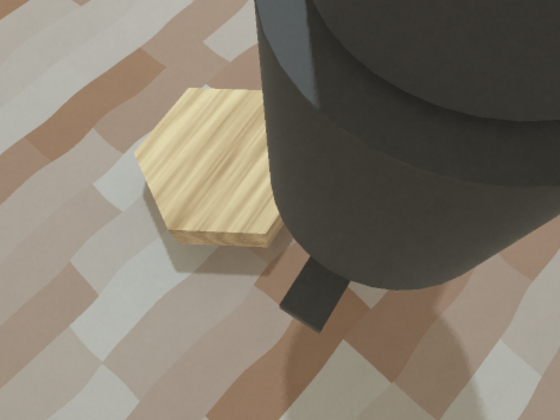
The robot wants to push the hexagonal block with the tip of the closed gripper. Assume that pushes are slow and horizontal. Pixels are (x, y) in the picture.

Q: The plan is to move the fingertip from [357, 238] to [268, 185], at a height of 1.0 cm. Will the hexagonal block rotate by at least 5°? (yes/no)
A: no
